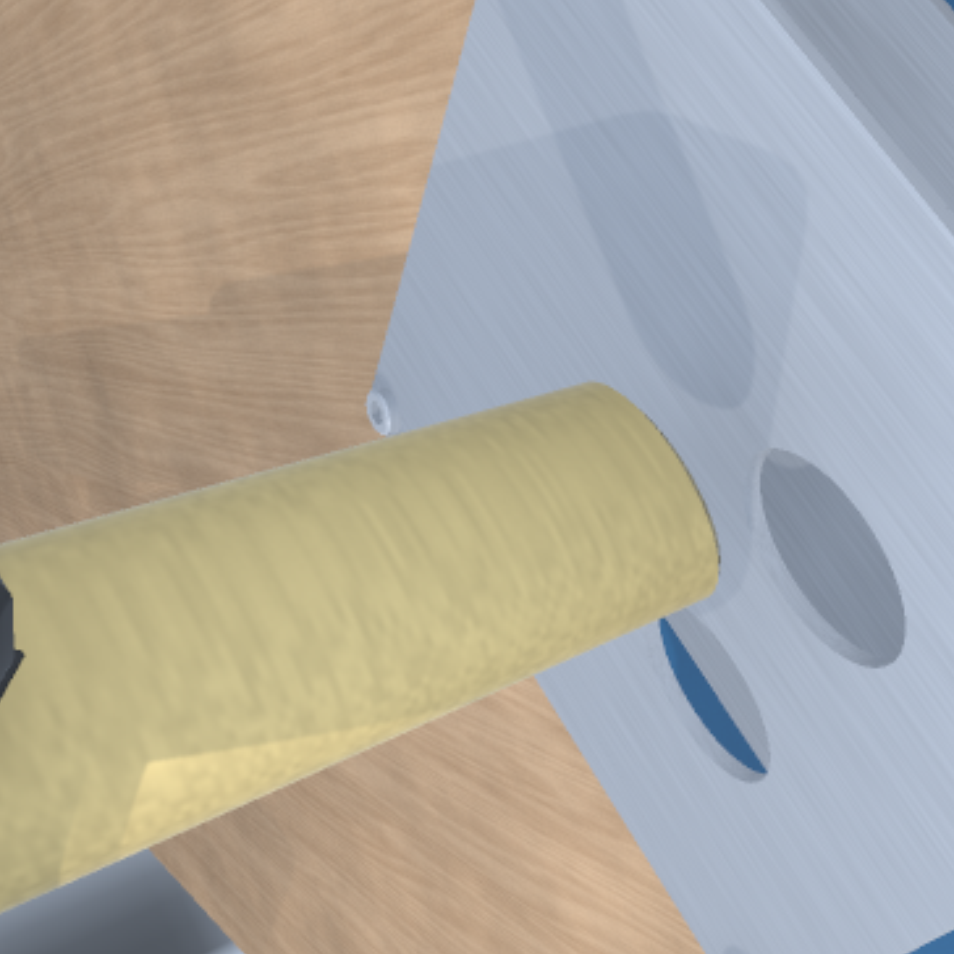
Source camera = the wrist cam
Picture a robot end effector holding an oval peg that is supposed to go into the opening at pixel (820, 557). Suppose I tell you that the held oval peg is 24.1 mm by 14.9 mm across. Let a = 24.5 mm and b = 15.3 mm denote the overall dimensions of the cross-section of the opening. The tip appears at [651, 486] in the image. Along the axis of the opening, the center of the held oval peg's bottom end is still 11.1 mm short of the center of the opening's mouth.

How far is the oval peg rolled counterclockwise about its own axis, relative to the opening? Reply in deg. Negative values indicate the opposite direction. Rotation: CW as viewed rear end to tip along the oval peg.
3

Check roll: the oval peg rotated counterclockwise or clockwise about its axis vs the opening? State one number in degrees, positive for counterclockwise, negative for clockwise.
3

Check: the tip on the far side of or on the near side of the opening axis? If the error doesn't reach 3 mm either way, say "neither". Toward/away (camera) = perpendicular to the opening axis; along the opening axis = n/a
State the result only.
Far side

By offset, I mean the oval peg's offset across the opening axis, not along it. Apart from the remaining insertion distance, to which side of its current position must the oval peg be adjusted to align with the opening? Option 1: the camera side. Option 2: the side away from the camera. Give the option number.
1

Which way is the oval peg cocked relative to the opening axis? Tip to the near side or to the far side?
Near side

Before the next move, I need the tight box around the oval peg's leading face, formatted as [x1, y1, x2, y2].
[588, 390, 719, 582]

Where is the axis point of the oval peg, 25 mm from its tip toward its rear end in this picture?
[400, 576]

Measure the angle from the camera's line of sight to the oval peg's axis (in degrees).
58

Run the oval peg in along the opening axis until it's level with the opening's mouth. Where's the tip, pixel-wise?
[738, 459]

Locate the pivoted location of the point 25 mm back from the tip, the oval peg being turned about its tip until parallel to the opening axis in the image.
[405, 563]
